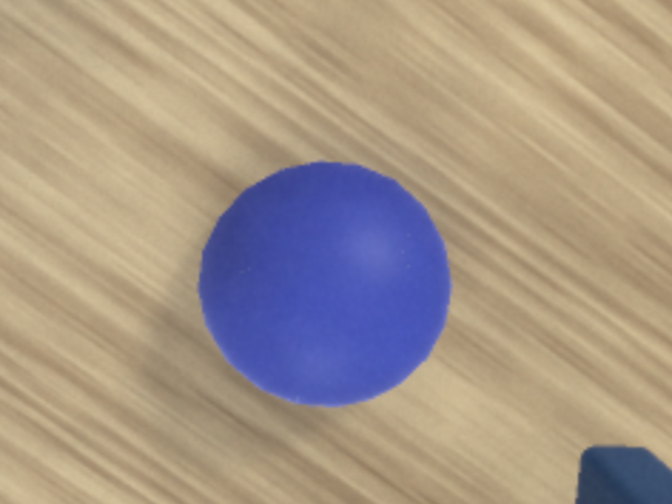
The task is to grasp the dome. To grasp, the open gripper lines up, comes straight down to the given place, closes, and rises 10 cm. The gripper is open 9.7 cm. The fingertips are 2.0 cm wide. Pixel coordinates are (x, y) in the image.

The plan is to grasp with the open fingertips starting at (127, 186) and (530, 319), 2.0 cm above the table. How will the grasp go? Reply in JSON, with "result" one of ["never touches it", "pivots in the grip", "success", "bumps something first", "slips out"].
{"result": "slips out"}
